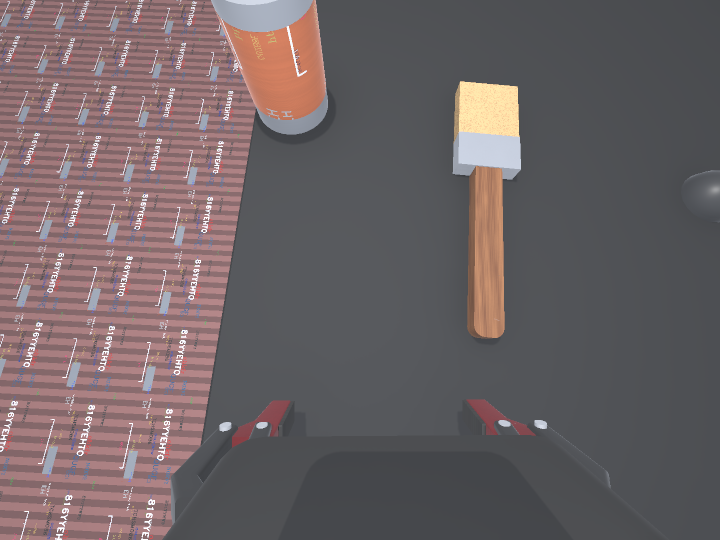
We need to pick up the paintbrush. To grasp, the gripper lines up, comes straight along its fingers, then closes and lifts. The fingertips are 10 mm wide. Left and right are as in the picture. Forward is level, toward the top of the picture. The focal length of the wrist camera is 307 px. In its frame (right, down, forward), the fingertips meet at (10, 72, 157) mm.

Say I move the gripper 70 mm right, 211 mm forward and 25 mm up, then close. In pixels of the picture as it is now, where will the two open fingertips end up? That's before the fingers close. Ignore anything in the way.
(419, 43) and (559, 43)

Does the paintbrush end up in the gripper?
No

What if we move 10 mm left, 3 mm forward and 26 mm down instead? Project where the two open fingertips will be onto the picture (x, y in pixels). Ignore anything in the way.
(286, 396) and (430, 395)

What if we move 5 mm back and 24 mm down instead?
(303, 412) and (450, 411)
